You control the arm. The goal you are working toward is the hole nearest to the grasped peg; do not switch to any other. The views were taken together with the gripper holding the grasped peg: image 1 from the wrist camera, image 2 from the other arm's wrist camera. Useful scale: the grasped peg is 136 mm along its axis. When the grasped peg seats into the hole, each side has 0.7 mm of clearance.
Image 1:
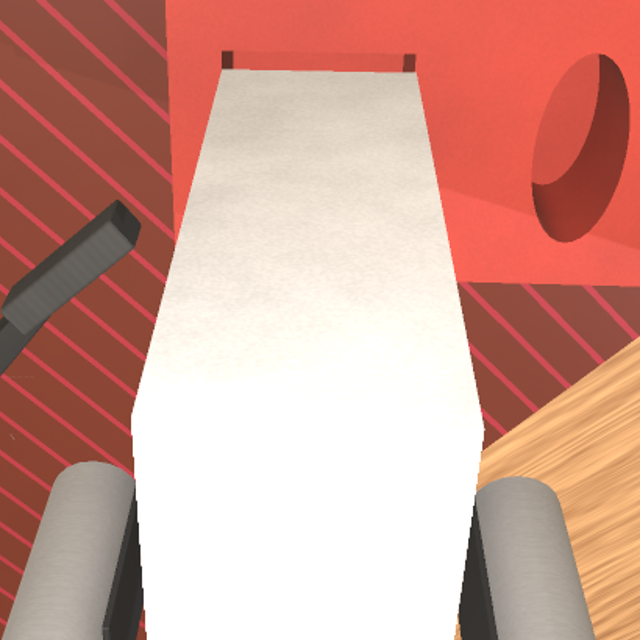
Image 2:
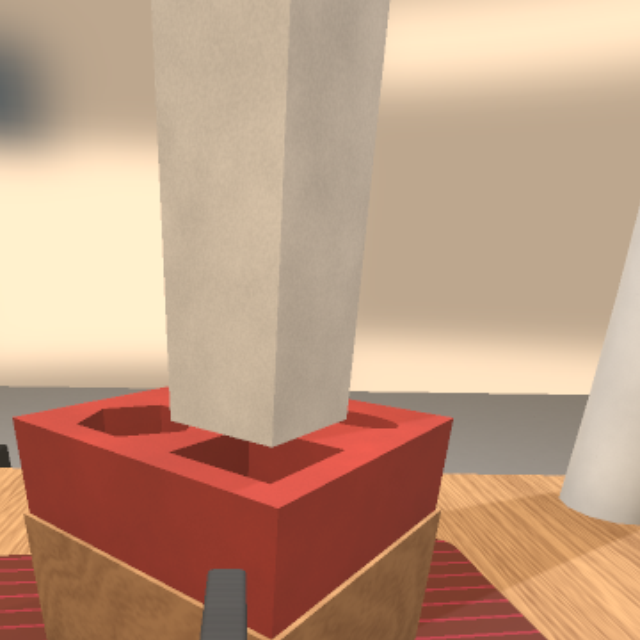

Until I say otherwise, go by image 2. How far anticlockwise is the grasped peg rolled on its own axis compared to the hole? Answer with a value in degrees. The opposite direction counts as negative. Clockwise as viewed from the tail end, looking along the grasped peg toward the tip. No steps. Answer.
0
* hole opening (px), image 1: (315, 147)
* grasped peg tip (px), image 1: (315, 164)
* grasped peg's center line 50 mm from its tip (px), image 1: (312, 262)
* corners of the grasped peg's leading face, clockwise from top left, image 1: (222, 69), (416, 72), (401, 252), (224, 247)
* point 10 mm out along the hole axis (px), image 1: (314, 162)
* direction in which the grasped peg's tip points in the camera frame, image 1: [0.06, -0.58, 0.81]
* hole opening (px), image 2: (258, 451)
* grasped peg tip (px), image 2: (259, 419)
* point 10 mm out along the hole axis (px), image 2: (259, 422)
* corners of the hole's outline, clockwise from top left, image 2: (168, 452), (249, 426), (345, 450), (270, 484)
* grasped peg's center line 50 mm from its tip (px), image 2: (264, 249)
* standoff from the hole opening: 10.8 mm
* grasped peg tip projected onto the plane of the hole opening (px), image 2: (258, 451)
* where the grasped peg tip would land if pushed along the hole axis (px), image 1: (316, 147)
